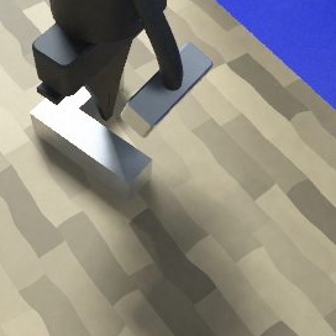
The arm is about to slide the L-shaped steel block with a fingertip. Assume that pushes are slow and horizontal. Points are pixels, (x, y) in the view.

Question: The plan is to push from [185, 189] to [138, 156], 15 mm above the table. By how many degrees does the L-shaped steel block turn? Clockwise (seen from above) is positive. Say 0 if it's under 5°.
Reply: 0
